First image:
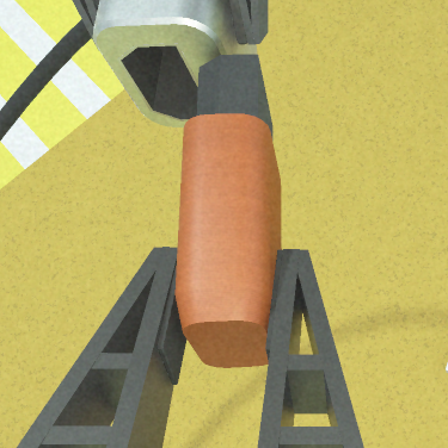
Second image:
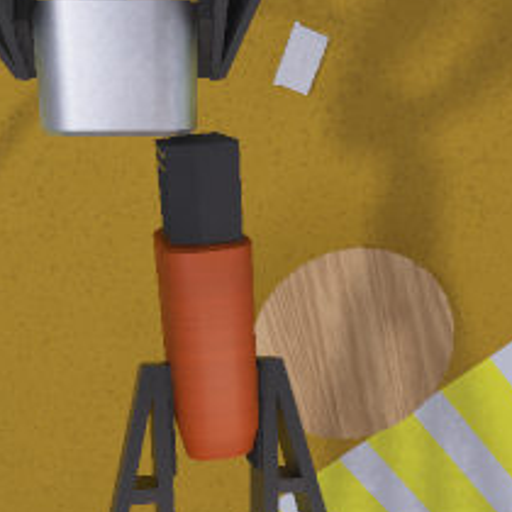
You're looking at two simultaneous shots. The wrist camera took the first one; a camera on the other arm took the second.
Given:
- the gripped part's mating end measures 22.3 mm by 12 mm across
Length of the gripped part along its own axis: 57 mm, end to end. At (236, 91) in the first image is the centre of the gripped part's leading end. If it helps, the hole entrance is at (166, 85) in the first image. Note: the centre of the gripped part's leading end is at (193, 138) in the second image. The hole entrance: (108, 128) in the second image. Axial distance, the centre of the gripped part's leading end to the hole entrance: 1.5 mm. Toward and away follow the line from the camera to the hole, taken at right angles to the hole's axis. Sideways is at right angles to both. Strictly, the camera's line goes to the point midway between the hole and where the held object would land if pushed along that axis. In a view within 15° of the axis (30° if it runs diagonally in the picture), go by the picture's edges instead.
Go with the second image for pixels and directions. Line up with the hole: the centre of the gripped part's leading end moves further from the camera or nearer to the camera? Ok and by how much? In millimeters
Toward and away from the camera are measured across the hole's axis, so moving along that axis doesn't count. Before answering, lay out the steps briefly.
The second image: tip at (193, 138), hole at (108, 128)
The first image: tip at (236, 91), hole at (166, 85)
Let g be the gap along the axis, d the offset away from the second image's camera, and s the offset to the right in the second image
s ≈ 14.8 mm
In the second image it looks 1.6 mm out along the axis: 1.0 g - 0.06 d = 1.6
In the first image it looks -2.3 mm out along the axis: 0.8 g + 0.54 d - 0.26 s = -2.3
Solving: g = 1.6 mm, d = 0.5 mm
Final answer: 0.5 mm nearer

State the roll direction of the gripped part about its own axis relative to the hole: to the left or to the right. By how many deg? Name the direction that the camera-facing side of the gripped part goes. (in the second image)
7° right

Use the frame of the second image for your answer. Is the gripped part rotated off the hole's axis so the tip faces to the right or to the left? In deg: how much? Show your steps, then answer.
Tip at (193, 138)
50 mm back along its center line: (211, 406)
If it were straight, that would be at (190, 407)
The difference has a component of 21.0 px to the right
At about 4.79 px/mm, that's 21.0 / 4.79 = 4.4 mm
Its tail end leans asin(4.4 / 50) = 5° that way, so its tip points to the left
Final answer: 5° left

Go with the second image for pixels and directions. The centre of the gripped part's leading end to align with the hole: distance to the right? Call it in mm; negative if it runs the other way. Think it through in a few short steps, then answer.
Tip at (193, 138), hole at (108, 128)
Gap along the axis ≈ 1.5 mm
Pushed straight in, it lands at (193, 128)
Its miss has a component of 85.0 px to the right
Scale that way ≈ 5.76 px/mm
Offset = 85.0 / 5.76 = 14.8 mm
Final answer: -14.8
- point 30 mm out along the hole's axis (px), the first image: (145, 210)
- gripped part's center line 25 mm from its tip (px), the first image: (234, 194)
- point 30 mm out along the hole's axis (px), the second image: (115, 303)
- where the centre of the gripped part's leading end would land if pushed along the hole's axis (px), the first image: (237, 85)
